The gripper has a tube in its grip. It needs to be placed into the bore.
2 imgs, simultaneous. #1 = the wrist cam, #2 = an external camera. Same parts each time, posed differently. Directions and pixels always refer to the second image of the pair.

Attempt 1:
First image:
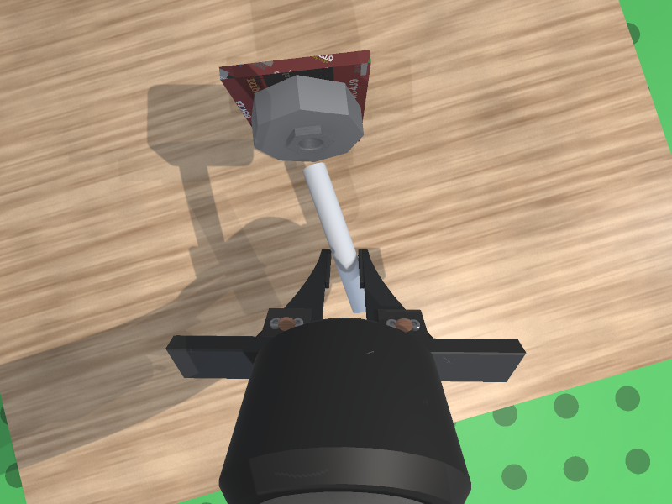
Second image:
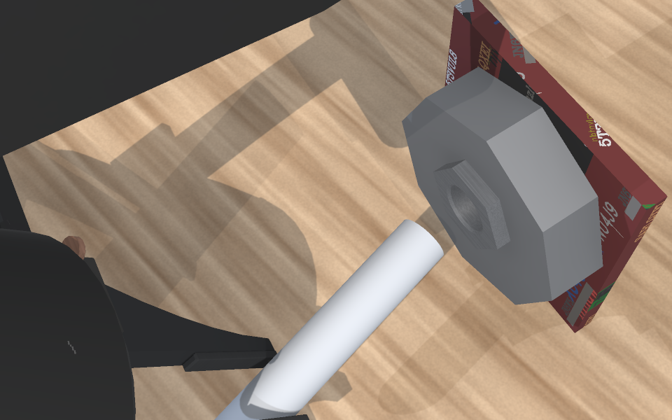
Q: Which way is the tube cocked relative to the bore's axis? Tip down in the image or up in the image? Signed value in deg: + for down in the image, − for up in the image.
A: -14.1

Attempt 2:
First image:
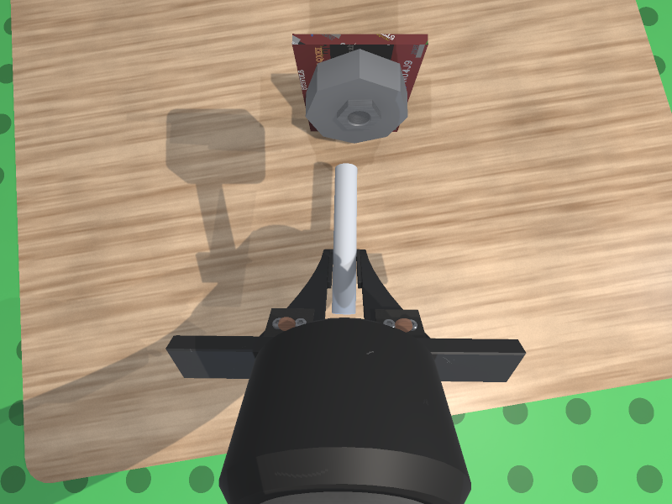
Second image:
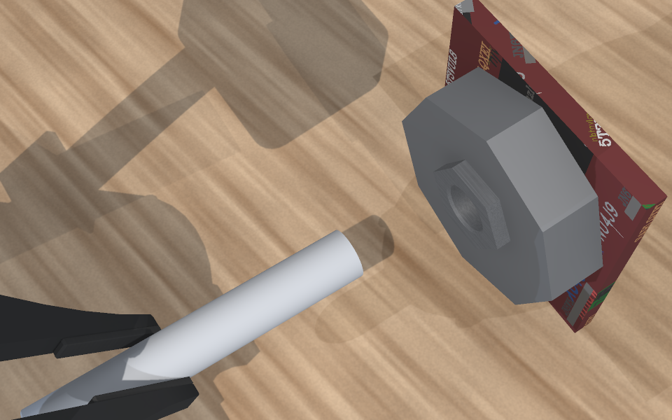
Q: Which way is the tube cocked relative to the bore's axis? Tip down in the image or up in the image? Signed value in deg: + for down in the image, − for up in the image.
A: 1.4
